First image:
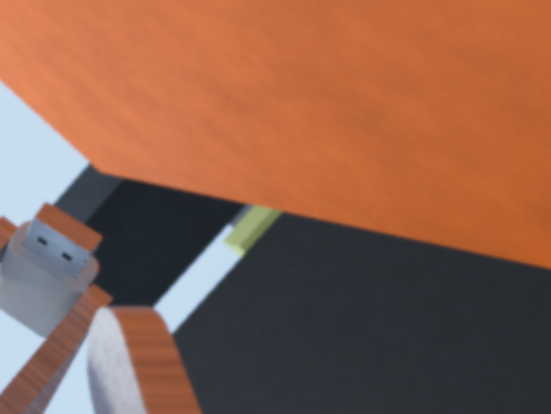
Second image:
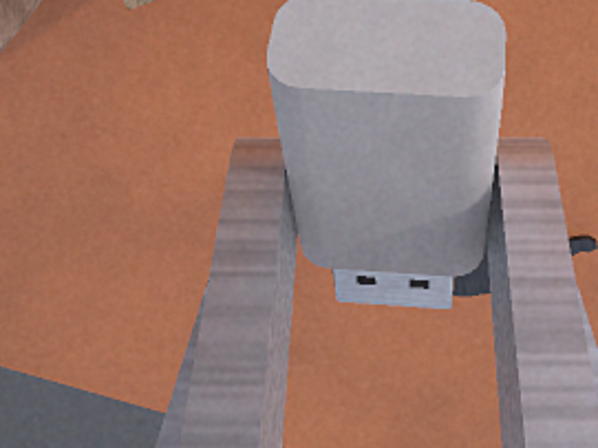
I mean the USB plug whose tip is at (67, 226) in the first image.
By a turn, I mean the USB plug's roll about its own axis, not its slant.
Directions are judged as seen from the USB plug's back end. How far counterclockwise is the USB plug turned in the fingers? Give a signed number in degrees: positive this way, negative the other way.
-4.7
